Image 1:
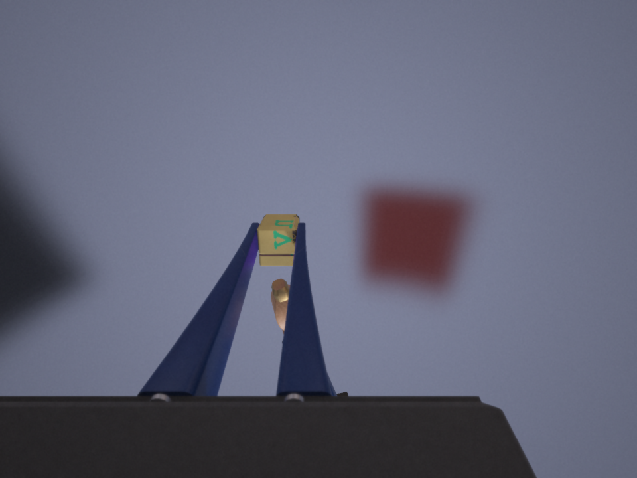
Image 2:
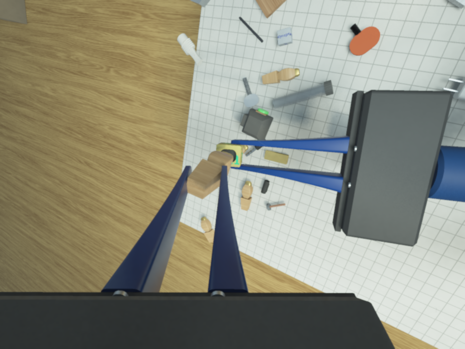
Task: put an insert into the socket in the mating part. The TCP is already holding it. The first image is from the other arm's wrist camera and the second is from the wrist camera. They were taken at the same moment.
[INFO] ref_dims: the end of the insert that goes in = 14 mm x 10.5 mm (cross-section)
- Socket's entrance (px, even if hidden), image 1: (281, 256)
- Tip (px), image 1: (278, 284)
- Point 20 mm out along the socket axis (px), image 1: (282, 285)
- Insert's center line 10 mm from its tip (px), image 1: (283, 295)
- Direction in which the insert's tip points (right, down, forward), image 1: [-0.23, -0.81, -0.53]
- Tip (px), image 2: (227, 156)
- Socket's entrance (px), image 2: (228, 155)
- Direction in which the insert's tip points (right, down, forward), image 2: [0.33, -0.41, 0.85]
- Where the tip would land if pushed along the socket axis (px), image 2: (230, 153)
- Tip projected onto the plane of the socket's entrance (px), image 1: (277, 258)

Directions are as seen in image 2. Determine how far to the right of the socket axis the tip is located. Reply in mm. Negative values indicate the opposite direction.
2.2

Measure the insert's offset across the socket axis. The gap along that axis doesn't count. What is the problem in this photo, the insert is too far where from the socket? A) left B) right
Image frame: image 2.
B

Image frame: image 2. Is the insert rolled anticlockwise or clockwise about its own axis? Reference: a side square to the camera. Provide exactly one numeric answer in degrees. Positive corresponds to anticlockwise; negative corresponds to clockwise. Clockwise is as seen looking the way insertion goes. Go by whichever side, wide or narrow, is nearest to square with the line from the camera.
27

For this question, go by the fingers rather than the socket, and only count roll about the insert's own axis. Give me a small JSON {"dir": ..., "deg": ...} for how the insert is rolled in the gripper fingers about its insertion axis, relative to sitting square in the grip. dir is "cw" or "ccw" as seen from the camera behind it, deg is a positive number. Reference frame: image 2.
{"dir": "cw", "deg": 16}

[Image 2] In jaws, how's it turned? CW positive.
+16°

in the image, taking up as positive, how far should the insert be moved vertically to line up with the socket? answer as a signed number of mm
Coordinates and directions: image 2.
-2.0 mm

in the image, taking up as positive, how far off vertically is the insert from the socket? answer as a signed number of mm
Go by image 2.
+2.0 mm

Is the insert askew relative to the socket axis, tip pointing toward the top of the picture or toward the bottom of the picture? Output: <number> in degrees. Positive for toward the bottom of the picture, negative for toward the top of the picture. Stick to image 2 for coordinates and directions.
-13

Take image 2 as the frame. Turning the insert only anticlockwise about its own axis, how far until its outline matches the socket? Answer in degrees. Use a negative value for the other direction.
15

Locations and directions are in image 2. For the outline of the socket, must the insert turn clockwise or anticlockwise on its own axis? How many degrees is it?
15° anticlockwise

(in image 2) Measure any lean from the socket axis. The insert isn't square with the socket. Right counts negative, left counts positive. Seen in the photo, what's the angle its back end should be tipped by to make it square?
-12°

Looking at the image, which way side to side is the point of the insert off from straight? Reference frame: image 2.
Right

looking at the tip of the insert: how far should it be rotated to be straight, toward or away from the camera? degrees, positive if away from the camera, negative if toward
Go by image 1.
+10°

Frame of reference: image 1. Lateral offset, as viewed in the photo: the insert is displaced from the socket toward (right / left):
Left

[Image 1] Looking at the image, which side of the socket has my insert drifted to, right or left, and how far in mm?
Left, 2.3 mm
